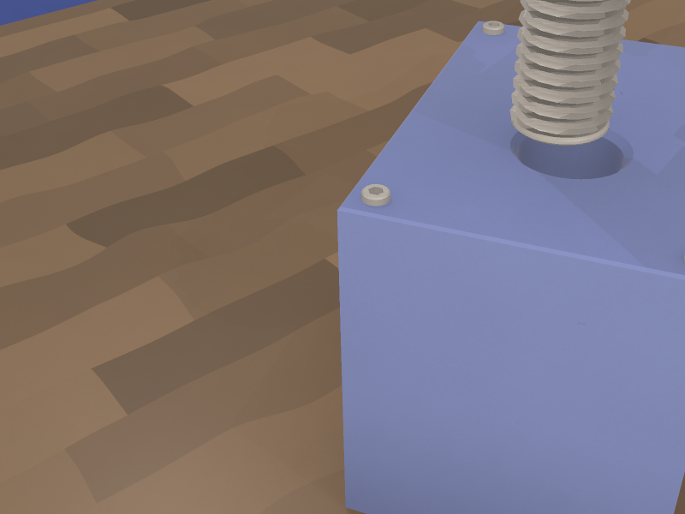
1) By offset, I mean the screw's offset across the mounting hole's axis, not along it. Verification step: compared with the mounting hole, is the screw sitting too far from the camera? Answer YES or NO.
YES
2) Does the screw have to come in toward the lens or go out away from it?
in
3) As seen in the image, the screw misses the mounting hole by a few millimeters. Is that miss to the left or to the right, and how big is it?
To the left, 2.9 mm
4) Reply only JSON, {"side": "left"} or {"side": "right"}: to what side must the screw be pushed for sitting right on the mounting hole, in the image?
{"side": "right"}
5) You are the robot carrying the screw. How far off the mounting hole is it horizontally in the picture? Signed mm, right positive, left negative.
-2.9 mm
